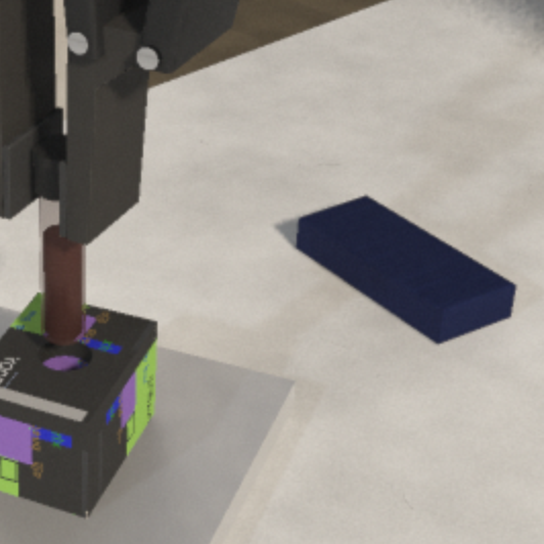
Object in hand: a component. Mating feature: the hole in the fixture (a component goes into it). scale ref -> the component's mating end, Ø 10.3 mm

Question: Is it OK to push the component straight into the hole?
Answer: Yes. It's lined up and straight, so push it straight in.

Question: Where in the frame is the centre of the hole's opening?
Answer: (65, 354)

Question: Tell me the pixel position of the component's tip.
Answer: (63, 334)

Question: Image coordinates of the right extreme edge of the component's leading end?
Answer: (83, 334)

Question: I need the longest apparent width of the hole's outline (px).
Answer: 55 px

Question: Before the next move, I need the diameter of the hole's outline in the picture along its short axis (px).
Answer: 32 px

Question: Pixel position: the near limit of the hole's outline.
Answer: (65, 370)

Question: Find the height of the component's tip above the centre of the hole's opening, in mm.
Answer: 6.1 mm

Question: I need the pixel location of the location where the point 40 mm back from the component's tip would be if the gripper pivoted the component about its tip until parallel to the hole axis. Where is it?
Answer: (62, 185)

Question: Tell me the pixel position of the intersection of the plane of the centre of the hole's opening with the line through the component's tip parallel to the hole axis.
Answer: (63, 355)
